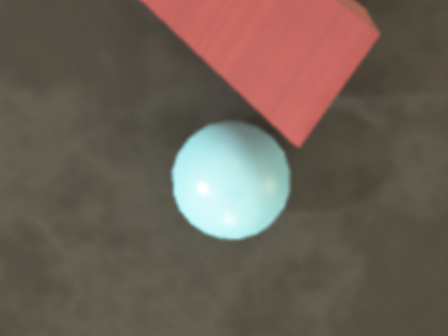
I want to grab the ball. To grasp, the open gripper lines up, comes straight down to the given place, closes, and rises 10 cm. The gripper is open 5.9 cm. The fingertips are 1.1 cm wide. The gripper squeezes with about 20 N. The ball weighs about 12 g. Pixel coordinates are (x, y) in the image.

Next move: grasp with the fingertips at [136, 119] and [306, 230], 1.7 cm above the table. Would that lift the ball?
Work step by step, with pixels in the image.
Way in: clear.
The fingers overlap it by 1.7 cm from their tips.
Width at the pads: 3.3 cm
Once gripped, the pads press on it head-on.
Weight: about 12 g
Center of mass: [231, 180], 0.0 cm horizontally from the middle of where it's gripped
The pads can hold that.
Answer: Yes
